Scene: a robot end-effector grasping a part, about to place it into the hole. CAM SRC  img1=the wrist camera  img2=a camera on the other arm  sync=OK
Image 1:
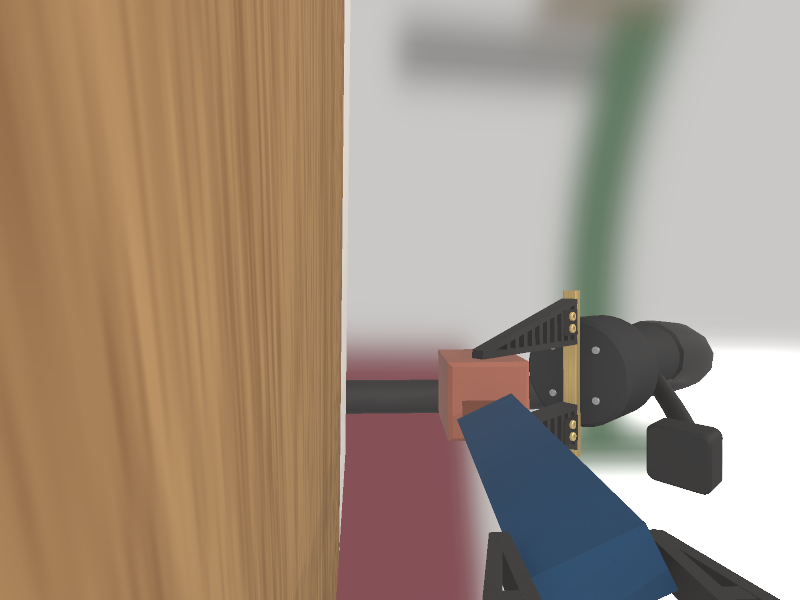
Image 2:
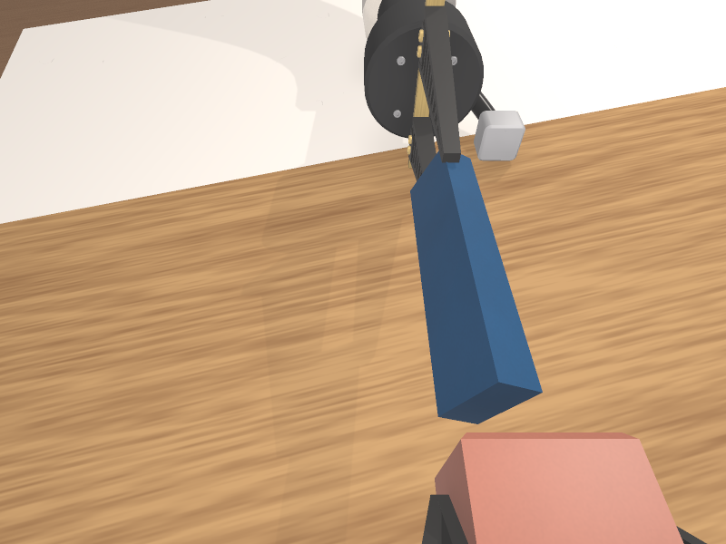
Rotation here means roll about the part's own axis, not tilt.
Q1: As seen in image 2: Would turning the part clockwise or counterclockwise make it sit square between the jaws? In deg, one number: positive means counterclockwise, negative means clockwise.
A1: 25.6
